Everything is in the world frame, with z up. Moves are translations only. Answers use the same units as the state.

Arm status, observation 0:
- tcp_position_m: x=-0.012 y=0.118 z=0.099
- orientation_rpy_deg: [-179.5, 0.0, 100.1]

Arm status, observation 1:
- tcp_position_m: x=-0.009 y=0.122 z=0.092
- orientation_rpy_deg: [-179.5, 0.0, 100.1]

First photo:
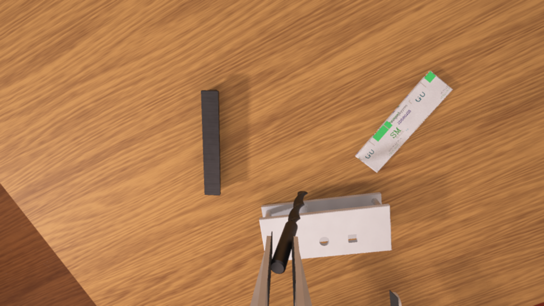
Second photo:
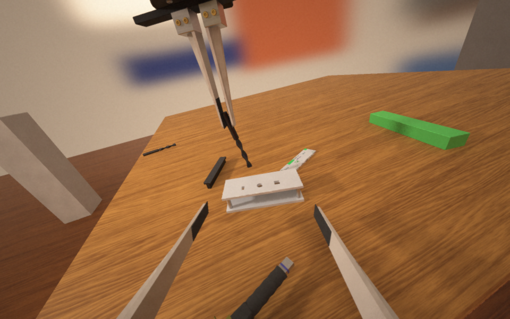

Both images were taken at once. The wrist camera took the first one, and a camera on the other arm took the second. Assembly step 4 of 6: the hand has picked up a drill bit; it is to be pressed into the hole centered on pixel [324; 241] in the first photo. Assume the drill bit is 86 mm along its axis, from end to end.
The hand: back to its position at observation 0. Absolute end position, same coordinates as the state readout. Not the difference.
x=-0.012 y=0.118 z=0.099
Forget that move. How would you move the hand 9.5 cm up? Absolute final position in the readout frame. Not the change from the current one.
x=-0.009 y=0.122 z=0.187
